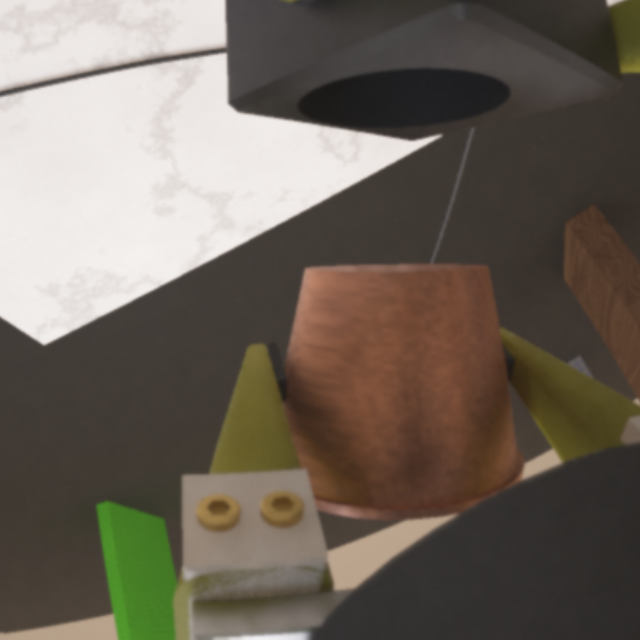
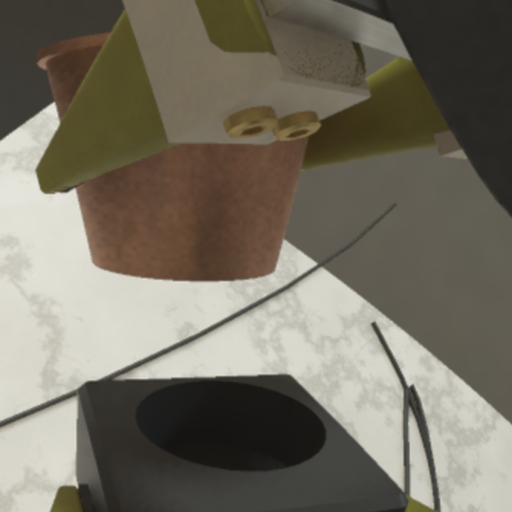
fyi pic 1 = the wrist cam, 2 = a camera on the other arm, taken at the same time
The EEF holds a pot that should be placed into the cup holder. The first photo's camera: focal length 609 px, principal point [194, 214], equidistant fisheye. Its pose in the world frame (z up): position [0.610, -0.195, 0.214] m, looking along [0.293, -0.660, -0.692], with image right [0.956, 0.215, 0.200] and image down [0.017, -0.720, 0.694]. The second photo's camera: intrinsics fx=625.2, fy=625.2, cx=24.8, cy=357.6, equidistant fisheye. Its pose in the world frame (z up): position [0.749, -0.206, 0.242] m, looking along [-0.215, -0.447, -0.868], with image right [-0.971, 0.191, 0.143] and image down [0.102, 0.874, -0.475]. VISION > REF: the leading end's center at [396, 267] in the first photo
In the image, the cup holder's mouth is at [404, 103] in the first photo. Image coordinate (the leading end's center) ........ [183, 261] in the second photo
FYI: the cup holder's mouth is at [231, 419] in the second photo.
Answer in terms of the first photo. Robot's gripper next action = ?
Tilt the pot's rear end 2° toward the viewer, pivoting on its leading end. Move the pot 3 mm to the right and 16 mm toward the viewer. Then guide it straight in.
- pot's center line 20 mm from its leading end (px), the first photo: [395, 361]
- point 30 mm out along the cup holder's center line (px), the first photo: [413, 260]
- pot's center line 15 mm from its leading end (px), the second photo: [185, 190]
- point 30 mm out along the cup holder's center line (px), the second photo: [247, 282]
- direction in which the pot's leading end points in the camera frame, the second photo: [0.03, 0.94, 0.33]
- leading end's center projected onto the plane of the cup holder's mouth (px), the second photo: [174, 396]
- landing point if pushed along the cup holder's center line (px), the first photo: [389, 123]
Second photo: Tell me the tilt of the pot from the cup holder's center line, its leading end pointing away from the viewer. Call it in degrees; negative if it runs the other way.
-2
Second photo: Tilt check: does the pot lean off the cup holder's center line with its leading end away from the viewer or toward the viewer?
toward
